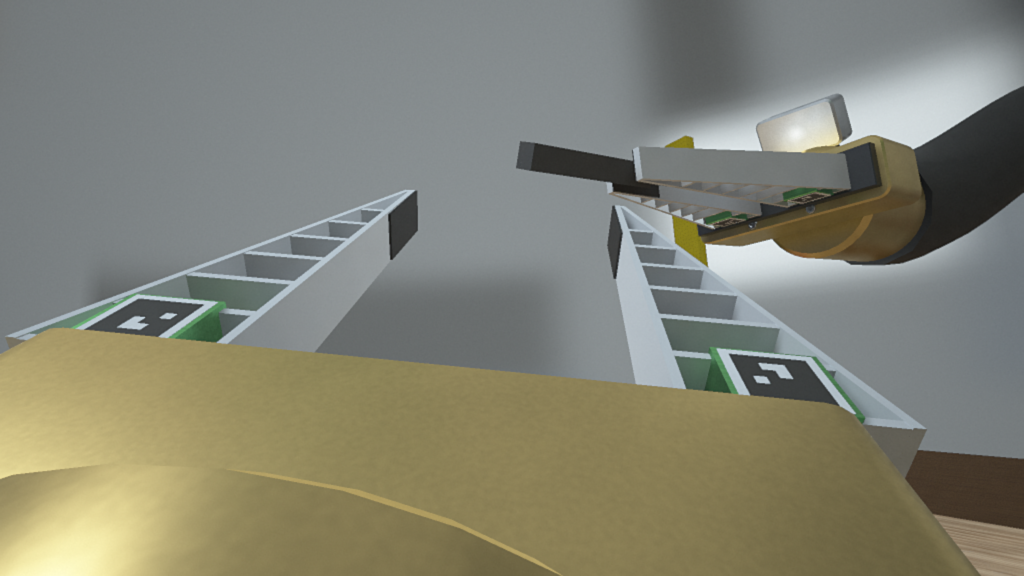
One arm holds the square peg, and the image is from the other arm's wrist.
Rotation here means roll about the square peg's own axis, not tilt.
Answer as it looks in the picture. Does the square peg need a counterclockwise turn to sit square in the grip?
Yes

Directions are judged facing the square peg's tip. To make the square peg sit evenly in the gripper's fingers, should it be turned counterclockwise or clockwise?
Counterclockwise

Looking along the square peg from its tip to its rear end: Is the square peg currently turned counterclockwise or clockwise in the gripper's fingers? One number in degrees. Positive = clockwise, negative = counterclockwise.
+25

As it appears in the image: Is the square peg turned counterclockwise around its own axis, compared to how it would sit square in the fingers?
No
